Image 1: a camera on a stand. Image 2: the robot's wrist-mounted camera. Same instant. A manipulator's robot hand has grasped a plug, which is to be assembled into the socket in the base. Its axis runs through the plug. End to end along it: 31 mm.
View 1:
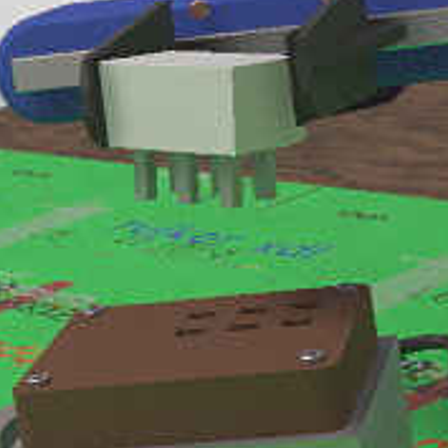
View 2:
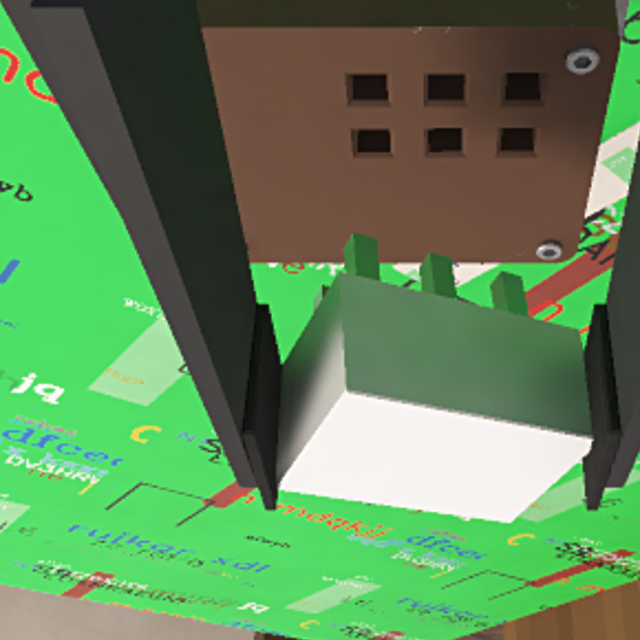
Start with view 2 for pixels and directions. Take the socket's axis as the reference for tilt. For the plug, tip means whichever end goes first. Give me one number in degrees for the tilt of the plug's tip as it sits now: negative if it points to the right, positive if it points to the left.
+6°
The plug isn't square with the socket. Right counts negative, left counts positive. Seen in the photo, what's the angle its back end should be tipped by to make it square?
6°
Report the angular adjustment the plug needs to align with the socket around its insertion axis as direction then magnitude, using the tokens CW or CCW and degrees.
CCW 27
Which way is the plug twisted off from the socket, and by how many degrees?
Clockwise, 27°
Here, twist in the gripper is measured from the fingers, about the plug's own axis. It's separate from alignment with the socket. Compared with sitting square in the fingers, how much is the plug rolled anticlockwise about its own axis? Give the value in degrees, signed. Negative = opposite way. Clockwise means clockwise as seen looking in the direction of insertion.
-26
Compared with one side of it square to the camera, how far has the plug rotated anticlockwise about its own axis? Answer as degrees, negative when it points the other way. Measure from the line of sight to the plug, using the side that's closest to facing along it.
-30
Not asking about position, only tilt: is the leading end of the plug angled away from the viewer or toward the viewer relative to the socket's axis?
away
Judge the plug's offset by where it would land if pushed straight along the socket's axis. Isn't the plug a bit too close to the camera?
No
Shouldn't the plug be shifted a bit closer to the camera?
Yes
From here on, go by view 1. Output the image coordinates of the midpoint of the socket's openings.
(249, 317)
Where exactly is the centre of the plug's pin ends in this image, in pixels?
(205, 199)
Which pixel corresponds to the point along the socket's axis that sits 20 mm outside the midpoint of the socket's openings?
(236, 230)
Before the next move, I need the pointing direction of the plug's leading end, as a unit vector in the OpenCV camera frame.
[0.04, 1.00, 0.05]
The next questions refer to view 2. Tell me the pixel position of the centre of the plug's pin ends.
(417, 287)
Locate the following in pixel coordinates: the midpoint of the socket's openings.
(446, 117)
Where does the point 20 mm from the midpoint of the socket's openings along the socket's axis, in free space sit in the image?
(447, 218)
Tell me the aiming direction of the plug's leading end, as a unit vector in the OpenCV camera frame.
[-0.09, -0.82, 0.56]
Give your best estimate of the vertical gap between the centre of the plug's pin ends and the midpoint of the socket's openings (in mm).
29.1
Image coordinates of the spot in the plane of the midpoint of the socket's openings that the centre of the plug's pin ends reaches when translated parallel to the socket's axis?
(418, 139)
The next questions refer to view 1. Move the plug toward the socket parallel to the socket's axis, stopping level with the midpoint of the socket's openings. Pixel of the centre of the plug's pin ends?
(225, 325)
